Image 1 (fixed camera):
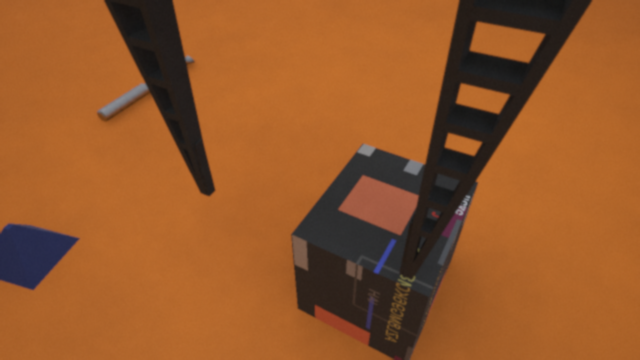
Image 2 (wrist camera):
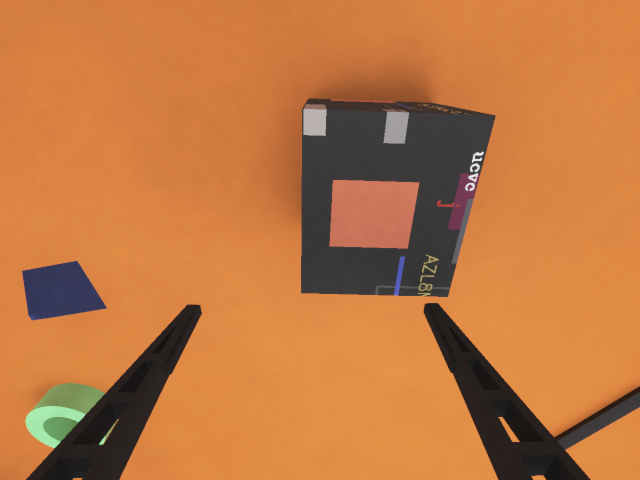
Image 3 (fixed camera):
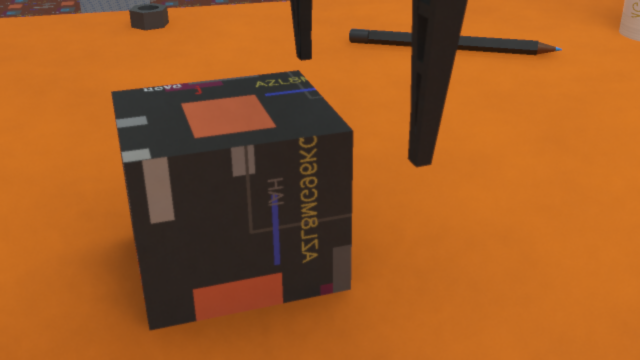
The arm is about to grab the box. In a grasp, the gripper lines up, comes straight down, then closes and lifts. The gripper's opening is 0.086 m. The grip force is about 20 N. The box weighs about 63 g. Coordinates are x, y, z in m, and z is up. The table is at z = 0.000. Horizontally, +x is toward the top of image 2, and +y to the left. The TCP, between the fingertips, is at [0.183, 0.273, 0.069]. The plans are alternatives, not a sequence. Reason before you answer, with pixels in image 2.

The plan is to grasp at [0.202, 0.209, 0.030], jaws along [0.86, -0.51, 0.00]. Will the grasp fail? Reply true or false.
Open fingertips: [394, 288] and [518, 141]
Their height above the table: 0.030 m
Way in: clear.
The fingers overlap it by 0.031 m from their tips.
They meet a corner or a slope.
That's too steep for friction to hold.
Answer: true

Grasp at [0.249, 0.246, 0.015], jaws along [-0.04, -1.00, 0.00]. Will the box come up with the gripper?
Open fingertips: [276, 106] and [470, 114]
Their height above the table: 0.015 m
Way in: clear.
The fingers overlap it by 0.046 m from their tips.
Width at the pads: 0.059 m
Once gripped, the pads press on it head-on.
Weight: about 63 g
Center of mass: [372, 189], 0.031 m horizontally from the middle of where it's gripped
The pads can hold that.
Answer: Yes.

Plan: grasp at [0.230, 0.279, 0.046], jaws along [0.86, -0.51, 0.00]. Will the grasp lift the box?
Open fingertips: [249, 255] and [359, 60]
Their height above the table: 0.046 m
Way in: clear.
The fingers overlap it by 0.015 m from their tips.
They meet a corner or a slope.
That's too steep for friction to hold.
Answer: No.
